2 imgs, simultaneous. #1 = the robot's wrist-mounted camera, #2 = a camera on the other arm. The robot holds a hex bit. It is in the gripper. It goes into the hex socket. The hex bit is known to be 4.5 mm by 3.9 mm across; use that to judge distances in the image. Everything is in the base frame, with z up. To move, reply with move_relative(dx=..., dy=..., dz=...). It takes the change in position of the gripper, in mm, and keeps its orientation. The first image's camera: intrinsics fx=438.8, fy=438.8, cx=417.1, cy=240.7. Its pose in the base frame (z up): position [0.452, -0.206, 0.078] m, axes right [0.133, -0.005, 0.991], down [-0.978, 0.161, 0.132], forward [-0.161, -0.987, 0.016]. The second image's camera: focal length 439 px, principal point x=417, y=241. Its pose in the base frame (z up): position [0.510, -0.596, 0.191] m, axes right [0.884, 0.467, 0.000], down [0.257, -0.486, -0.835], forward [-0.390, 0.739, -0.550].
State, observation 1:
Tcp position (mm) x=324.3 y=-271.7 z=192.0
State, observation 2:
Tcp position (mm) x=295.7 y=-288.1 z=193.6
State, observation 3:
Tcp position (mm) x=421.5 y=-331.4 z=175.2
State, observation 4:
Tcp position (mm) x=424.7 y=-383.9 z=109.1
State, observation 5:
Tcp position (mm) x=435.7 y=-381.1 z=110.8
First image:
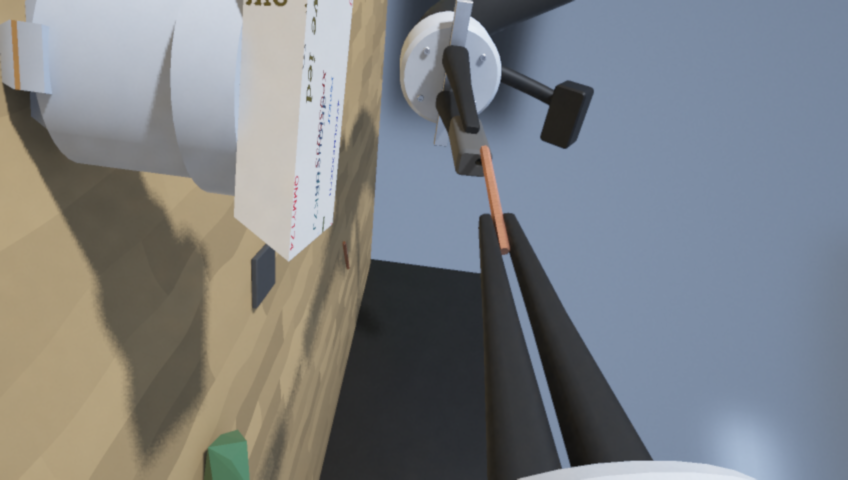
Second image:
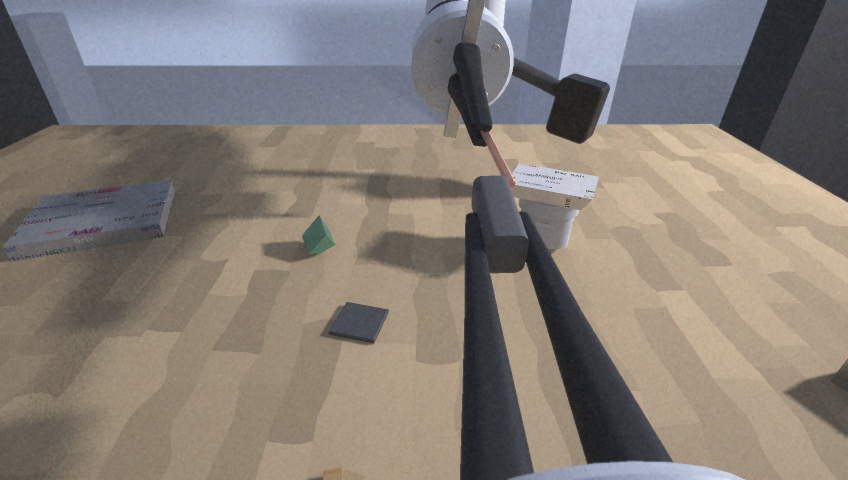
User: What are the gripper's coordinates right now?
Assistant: x=435.7 y=-381.1 z=110.8
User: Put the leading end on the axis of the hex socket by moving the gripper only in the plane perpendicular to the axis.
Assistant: move_relative(dx=-7.0, dy=-3.8, dz=-0.5)
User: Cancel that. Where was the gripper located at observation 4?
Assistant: x=424.7 y=-383.9 z=109.1
